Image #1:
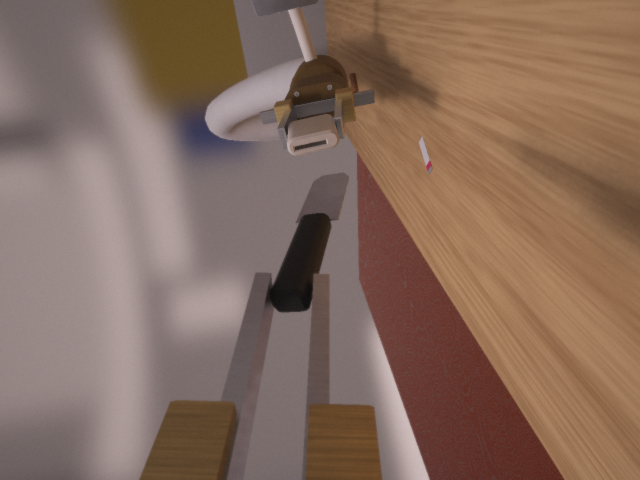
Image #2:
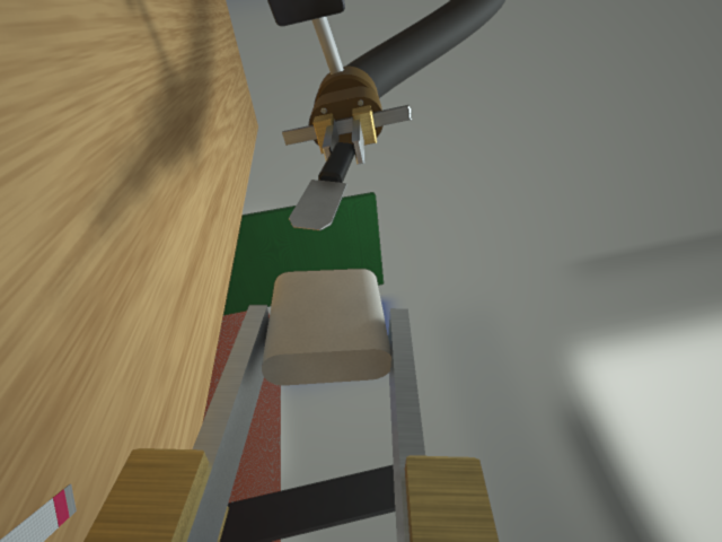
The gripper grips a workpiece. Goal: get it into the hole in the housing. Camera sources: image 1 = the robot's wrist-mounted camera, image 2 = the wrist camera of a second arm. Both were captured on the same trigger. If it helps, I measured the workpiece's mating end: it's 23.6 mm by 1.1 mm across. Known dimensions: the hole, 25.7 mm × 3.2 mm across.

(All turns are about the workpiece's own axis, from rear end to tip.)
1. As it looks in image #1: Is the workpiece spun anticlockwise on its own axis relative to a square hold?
yes

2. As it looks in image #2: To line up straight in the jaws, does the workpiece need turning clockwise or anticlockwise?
anticlockwise

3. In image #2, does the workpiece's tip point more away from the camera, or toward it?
toward
